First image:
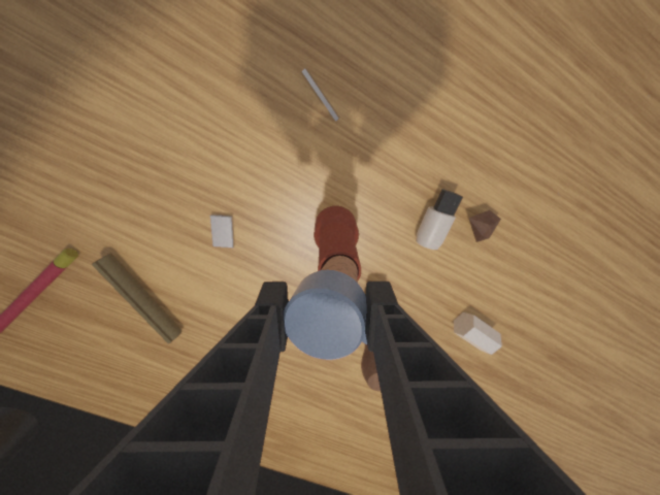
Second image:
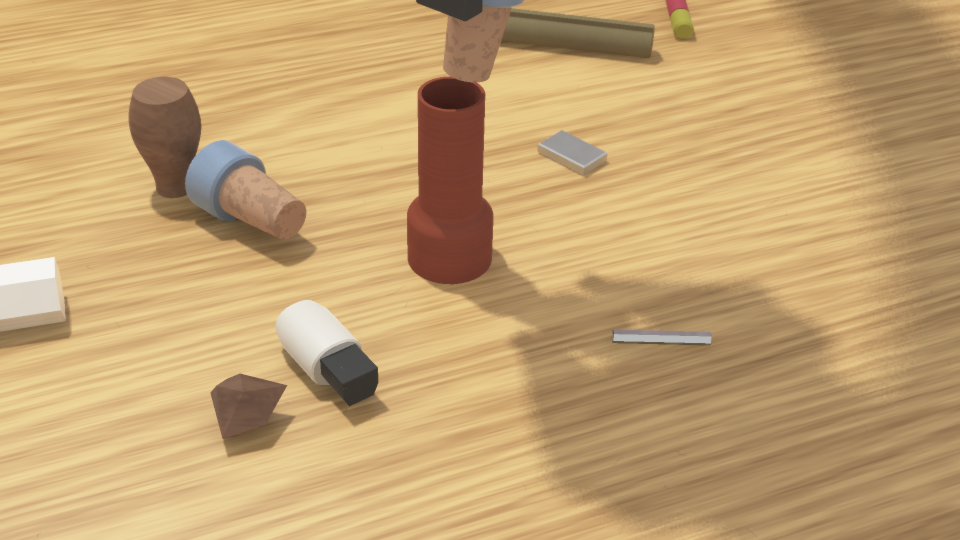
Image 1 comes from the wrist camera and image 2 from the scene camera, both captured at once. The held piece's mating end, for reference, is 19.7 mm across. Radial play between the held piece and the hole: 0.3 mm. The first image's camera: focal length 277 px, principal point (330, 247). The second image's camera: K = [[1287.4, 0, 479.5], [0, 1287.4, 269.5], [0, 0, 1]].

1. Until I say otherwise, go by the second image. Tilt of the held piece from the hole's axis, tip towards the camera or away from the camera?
towards
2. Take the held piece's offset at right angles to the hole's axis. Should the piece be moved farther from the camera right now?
Yes
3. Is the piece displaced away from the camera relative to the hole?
No
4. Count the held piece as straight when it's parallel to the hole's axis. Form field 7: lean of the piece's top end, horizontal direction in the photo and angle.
Right, 10°
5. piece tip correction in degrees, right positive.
10
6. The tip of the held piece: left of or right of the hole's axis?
right
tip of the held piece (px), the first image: (340, 271)
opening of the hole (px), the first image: (339, 271)
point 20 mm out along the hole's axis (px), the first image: (341, 293)
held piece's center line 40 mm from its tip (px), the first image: (324, 319)
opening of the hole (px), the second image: (451, 93)
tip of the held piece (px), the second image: (466, 71)
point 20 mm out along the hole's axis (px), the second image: (452, 40)
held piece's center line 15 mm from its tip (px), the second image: (475, 29)
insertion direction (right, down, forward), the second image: [-0.02, 0.78, 0.63]
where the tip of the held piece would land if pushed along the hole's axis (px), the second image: (465, 99)
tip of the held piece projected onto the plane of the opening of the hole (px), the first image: (339, 261)
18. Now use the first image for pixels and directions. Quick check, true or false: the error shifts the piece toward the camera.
True
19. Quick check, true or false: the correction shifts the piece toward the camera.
False
